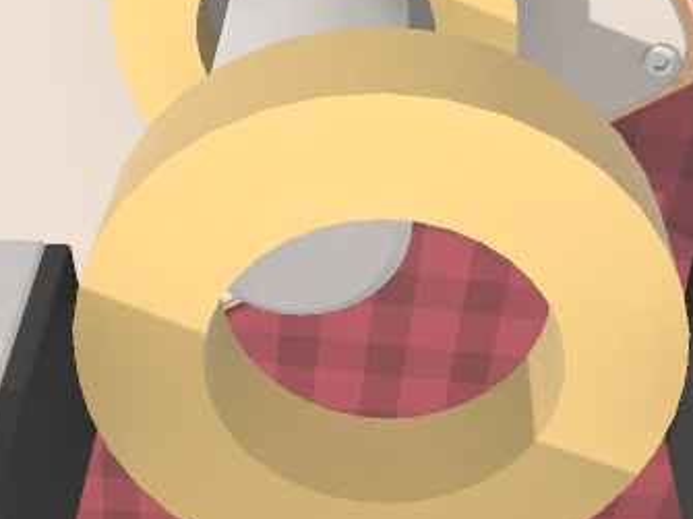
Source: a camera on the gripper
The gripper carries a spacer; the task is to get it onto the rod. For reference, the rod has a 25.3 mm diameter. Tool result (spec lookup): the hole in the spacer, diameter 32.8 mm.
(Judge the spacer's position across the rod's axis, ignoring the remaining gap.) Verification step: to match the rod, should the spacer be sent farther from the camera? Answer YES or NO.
YES

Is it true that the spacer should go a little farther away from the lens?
Yes

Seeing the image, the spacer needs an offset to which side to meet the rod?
The left

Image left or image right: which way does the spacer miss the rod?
Image right
